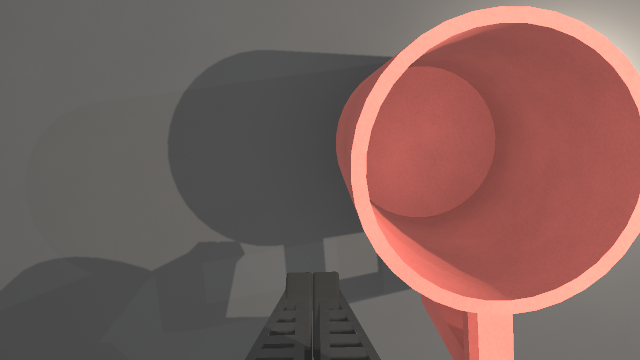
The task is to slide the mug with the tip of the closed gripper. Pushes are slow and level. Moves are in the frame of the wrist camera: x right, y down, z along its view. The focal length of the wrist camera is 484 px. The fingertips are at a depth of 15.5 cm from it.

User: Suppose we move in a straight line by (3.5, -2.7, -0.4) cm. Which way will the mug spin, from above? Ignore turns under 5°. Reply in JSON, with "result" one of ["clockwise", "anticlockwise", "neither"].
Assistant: {"result": "neither"}

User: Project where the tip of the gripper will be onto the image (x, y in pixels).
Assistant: (425, 194)

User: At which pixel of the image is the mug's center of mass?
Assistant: (444, 168)
